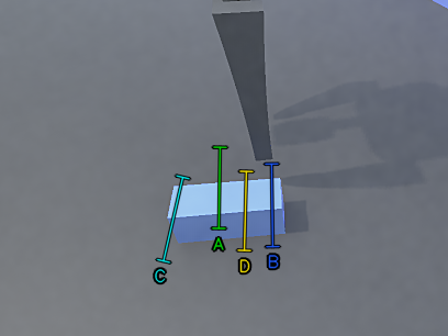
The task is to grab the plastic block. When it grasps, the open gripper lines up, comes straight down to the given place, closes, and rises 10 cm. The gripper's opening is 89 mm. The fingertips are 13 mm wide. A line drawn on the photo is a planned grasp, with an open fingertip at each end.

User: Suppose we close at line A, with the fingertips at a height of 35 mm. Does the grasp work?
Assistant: No
